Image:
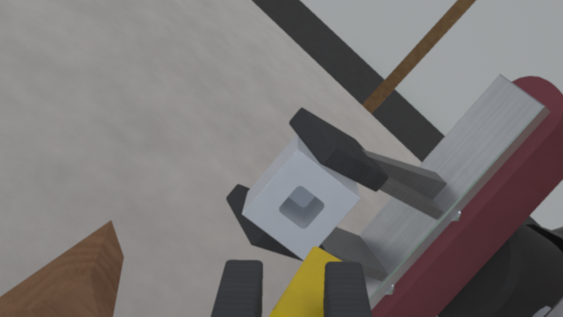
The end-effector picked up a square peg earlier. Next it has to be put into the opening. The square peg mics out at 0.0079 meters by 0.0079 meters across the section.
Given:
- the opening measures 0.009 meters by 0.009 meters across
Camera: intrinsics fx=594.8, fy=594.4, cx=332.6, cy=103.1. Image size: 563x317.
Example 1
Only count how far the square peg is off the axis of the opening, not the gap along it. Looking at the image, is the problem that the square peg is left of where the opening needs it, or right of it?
It's right of it.
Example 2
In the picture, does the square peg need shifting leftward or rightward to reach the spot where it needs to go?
It needs shifting leftward.
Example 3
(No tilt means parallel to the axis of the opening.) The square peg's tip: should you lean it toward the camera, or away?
toward
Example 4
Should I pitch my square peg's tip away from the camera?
No.
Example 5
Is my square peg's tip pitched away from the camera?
Yes.
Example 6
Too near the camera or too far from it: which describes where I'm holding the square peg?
Too far from it.
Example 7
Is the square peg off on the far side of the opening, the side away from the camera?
Yes
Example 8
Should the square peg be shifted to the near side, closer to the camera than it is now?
Yes
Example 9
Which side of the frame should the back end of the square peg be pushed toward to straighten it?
Right
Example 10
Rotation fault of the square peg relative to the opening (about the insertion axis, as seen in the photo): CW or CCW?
CCW
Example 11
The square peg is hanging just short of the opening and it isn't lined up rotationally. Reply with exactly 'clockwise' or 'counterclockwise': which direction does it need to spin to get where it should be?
clockwise
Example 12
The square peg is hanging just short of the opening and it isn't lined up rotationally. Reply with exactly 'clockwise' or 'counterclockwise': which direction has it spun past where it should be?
counterclockwise
